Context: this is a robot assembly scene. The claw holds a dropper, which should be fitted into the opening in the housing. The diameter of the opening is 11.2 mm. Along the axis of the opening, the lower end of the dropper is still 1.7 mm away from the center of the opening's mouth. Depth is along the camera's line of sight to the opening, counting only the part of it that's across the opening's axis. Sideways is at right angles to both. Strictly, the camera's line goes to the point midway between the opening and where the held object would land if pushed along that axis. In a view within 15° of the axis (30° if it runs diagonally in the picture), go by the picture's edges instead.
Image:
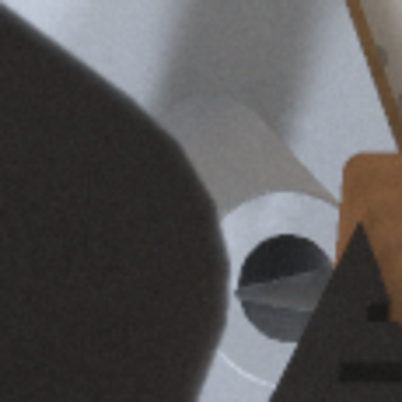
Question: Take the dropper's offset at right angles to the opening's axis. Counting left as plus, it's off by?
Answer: 5 mm

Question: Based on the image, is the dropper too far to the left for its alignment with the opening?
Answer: Yes

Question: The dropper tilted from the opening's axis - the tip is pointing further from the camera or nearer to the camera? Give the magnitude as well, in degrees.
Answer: 13° further

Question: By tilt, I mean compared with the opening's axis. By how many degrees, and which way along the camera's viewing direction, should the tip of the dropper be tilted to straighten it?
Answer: 13° toward the camera

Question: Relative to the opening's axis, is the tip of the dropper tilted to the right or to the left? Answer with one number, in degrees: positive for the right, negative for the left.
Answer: -13

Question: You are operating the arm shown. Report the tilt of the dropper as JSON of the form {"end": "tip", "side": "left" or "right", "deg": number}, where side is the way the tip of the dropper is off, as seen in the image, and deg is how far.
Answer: {"end": "tip", "side": "left", "deg": 13}

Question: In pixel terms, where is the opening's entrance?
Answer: [288, 288]

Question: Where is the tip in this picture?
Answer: [239, 293]

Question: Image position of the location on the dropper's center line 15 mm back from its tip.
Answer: [275, 293]

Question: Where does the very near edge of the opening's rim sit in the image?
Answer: [260, 242]

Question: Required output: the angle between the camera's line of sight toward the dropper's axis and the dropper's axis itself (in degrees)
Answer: 14

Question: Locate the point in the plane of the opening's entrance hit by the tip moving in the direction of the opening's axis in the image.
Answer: [236, 288]
